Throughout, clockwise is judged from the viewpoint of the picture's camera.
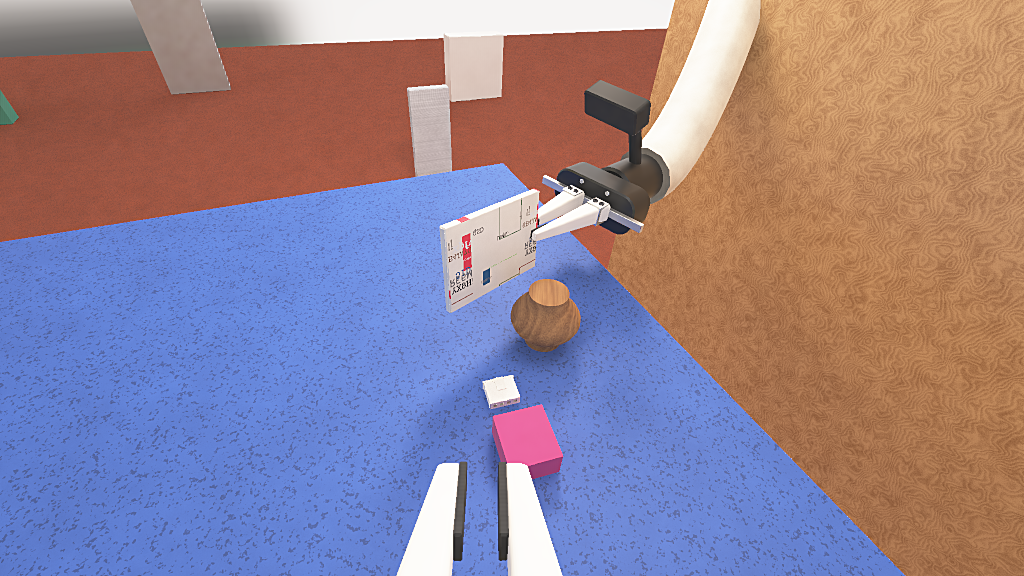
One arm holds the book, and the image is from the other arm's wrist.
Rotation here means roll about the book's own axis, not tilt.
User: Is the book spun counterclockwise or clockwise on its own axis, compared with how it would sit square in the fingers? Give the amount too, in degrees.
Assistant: counterclockwise, 7°
